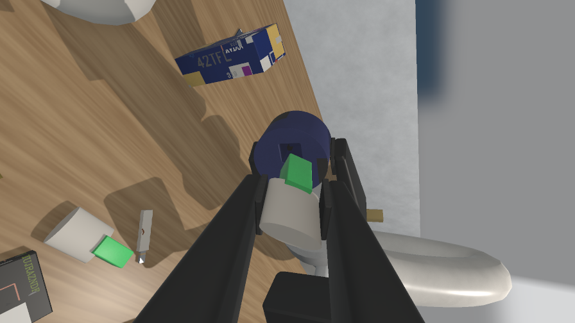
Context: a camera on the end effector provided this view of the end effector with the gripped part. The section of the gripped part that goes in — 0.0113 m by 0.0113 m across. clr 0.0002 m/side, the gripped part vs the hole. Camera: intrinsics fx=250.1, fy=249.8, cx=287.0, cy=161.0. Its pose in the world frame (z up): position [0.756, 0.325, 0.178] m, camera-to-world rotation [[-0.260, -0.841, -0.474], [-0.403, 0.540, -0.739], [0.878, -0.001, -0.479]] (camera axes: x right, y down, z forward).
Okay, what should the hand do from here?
Tilt the gripped part's tail end 8° left and 5° farther from the camera, pivoting on its tip. Turn it 34° counterclockwise, as seen from its tail end. Shift the gripped part 4.8 mm left and 3.3 mm farther from the camera. Then slide it straight in.

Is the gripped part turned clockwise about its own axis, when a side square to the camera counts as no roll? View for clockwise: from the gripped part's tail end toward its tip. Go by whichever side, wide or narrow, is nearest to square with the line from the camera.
yes

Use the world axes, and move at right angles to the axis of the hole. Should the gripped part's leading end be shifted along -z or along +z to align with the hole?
-z

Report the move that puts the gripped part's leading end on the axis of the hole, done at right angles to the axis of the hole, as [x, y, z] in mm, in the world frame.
[-0.2, 1.1, -5.7]

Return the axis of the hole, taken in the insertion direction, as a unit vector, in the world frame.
[0.00, -0.98, -0.19]

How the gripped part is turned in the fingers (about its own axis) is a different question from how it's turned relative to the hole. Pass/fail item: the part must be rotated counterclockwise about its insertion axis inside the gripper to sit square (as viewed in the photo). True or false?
True

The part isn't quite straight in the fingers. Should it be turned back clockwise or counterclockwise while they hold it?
It should be turned back counterclockwise, 23 degrees.

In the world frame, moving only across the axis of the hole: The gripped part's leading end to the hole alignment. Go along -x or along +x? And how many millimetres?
-x, 0.2 mm

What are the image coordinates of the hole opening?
(290, 153)

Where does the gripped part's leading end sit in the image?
(295, 166)

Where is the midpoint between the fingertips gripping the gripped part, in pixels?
(293, 192)

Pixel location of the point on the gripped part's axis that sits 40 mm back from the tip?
(291, 229)

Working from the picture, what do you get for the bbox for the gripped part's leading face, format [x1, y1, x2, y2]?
[281, 153, 311, 178]

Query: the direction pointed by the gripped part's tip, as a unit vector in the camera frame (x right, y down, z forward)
[0.07, -0.51, 0.85]

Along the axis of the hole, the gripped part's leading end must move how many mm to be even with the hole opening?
14.0 mm

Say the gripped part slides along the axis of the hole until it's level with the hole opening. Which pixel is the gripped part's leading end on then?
(301, 151)

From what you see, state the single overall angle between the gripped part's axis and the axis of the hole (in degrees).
9°
